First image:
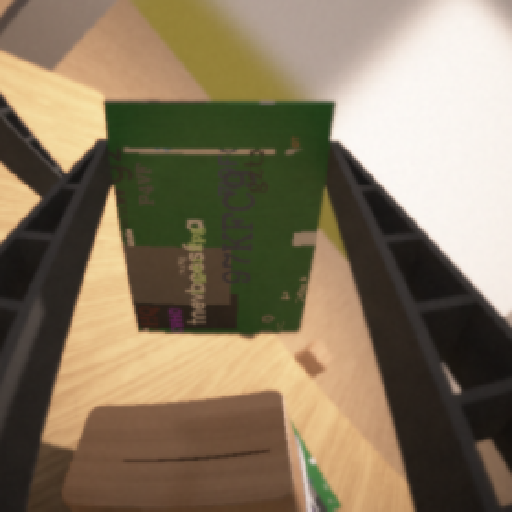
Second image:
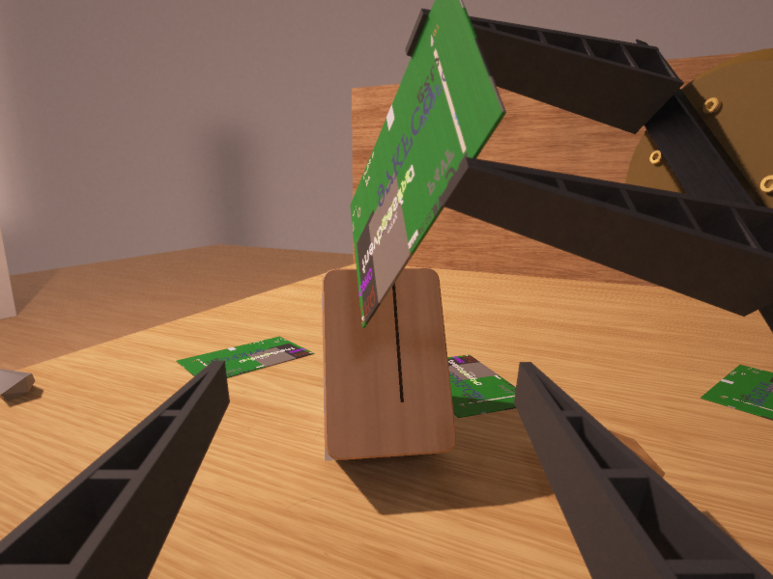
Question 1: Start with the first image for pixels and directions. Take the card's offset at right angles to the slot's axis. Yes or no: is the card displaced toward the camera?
No
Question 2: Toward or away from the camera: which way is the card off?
Away from the camera
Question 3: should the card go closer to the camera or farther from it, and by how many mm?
closer to the camera, 13.1 mm
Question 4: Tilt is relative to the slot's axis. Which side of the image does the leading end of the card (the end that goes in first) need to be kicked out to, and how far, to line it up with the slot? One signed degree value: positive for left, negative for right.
-8.1°
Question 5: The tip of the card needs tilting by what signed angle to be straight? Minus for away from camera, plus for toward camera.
+18.0°
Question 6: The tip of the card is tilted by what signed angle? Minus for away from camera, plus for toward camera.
-18.0°
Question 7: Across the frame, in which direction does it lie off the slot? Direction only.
right
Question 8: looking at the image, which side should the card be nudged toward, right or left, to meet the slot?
left
